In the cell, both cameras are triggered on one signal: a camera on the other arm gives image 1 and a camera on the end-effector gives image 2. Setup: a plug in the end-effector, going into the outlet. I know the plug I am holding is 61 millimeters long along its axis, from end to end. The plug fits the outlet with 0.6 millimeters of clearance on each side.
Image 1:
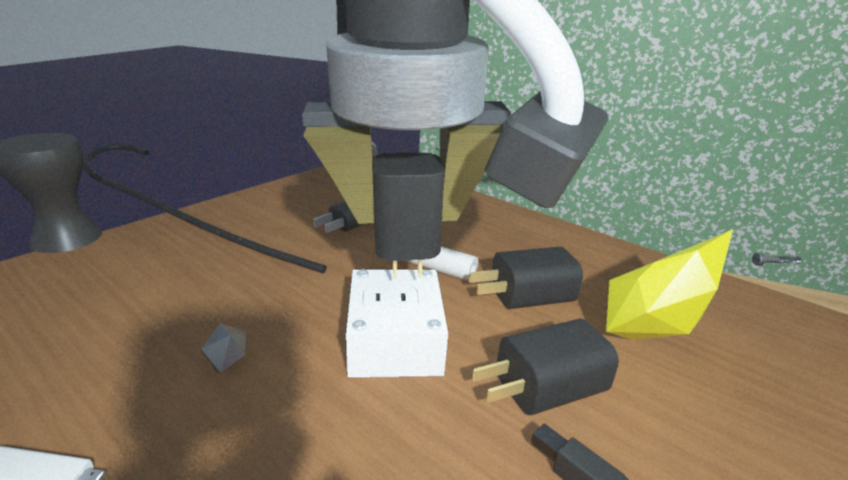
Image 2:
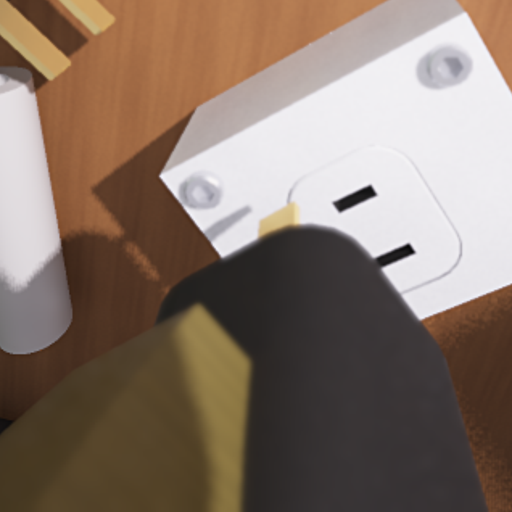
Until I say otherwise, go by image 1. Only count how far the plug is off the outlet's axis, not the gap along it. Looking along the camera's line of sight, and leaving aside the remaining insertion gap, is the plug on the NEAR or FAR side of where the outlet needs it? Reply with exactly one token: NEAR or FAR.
FAR
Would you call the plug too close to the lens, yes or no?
No
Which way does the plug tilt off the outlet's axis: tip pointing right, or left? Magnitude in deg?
2° right
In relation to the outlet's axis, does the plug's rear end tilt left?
yes
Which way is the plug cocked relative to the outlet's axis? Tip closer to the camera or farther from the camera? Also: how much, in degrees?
3° farther
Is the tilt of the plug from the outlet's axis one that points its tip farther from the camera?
yes
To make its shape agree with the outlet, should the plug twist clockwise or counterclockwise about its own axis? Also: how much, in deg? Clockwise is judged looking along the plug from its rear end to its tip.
2° clockwise
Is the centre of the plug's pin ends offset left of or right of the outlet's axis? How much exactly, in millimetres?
8 mm right
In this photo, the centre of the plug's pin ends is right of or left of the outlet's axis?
right
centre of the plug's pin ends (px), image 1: [407, 275]
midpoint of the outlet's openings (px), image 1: [390, 297]
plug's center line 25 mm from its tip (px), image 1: [407, 232]
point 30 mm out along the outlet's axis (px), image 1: [391, 244]
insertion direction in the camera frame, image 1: [-0.05, 0.88, 0.47]
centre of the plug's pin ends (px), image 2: [303, 242]
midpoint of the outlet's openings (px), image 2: [374, 228]
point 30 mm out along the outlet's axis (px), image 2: [391, 403]
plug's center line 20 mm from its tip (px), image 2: [303, 361]
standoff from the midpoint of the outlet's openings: 8 mm
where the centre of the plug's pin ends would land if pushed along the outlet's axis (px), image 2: [306, 208]
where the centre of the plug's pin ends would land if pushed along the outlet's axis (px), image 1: [406, 288]
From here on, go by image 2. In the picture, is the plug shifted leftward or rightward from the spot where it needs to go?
It's shifted leftward.
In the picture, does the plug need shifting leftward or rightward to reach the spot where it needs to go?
It needs shifting rightward.
